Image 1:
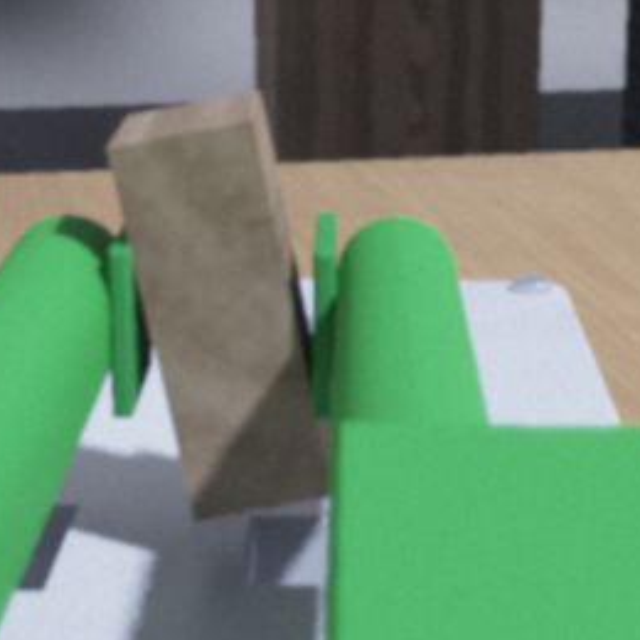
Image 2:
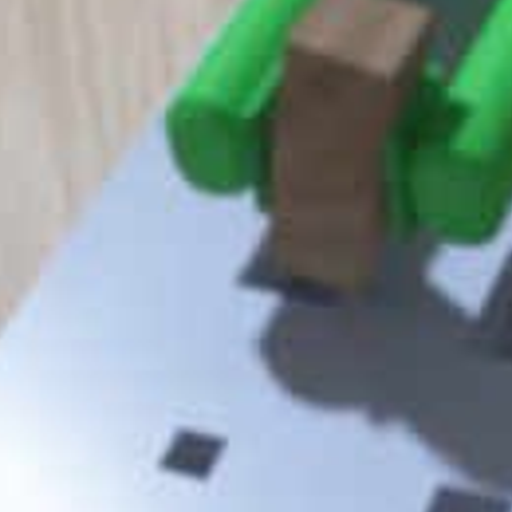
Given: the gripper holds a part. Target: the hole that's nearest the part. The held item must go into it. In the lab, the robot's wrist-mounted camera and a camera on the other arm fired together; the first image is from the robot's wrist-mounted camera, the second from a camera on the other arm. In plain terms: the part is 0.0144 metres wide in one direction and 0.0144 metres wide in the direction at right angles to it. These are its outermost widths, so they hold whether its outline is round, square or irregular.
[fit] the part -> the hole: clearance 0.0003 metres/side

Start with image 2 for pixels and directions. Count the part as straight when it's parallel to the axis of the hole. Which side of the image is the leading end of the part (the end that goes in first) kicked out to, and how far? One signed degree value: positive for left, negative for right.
11°

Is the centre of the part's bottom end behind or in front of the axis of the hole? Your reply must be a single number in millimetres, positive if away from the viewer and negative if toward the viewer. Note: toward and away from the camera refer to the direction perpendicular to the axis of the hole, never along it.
-5

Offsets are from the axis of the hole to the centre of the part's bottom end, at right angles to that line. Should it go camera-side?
No.

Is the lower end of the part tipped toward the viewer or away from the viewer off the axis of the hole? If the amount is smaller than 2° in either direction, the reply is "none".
away

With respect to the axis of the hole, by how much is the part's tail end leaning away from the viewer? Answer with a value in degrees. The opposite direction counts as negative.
-5

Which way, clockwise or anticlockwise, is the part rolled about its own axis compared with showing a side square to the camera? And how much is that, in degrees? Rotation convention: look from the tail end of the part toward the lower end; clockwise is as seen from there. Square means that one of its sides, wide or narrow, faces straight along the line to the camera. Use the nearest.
17° clockwise

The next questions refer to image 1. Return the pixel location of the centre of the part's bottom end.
x=267, y=481

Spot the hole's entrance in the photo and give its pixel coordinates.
x=322, y=548

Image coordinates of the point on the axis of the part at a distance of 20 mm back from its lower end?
x=227, y=303

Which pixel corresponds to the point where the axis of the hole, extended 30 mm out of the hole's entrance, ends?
x=322, y=272

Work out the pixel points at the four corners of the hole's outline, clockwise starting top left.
x=255, y=517, x=393, y=519, x=395, y=582, x=245, y=580

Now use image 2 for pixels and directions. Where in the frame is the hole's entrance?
x=306, y=257

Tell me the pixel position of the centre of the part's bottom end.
x=331, y=245

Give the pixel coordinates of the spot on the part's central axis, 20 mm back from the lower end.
x=345, y=141

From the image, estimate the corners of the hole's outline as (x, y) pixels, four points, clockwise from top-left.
x=280, y=212, x=374, y=232, x=333, y=304, x=237, y=282

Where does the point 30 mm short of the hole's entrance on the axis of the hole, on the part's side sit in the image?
x=280, y=94

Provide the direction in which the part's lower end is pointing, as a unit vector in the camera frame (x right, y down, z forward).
[-0.22, 0.61, 0.76]

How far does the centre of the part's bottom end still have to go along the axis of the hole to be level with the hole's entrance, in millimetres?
6 mm

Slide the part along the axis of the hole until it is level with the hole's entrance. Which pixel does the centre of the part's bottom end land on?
x=336, y=277

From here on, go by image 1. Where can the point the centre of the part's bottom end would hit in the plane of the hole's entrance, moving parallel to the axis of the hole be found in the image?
x=267, y=537

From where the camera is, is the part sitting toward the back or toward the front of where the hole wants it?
back
